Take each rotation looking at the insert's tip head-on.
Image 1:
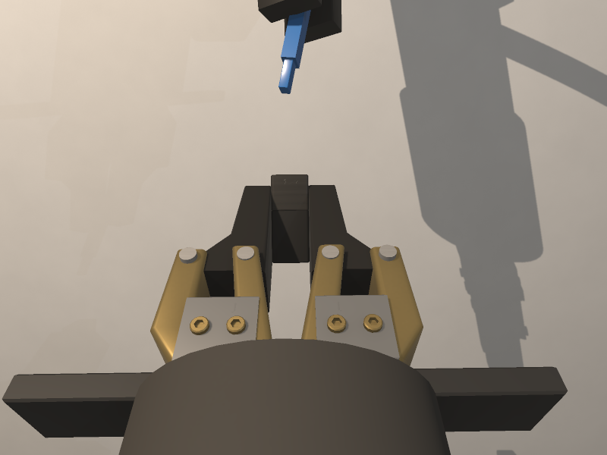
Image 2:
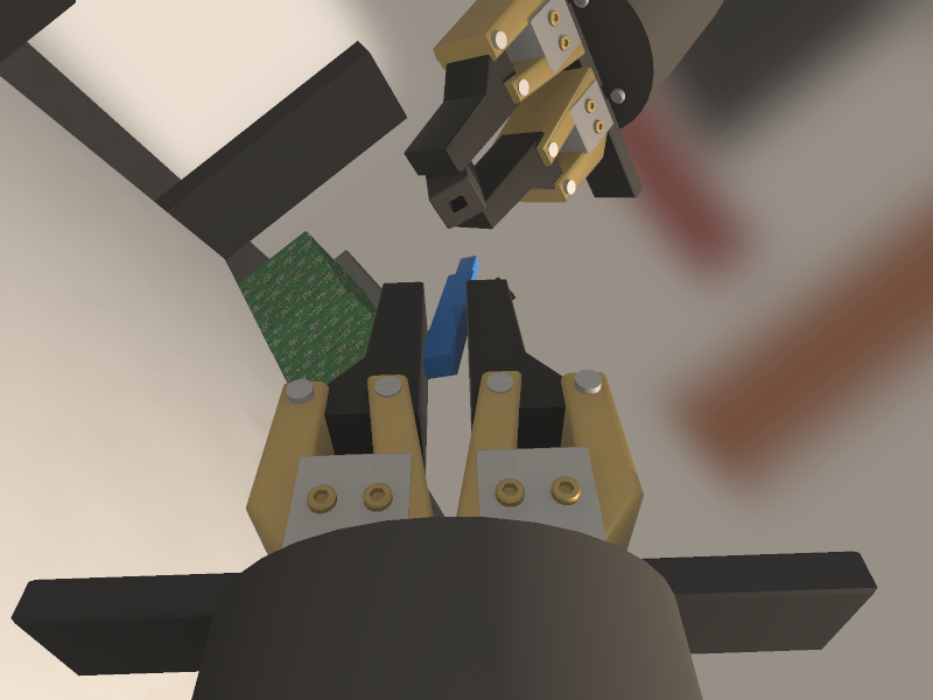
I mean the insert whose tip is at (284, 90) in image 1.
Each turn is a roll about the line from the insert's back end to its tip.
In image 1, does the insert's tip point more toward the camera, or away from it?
toward
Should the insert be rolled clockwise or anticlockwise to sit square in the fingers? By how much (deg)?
15.1 deg anticlockwise
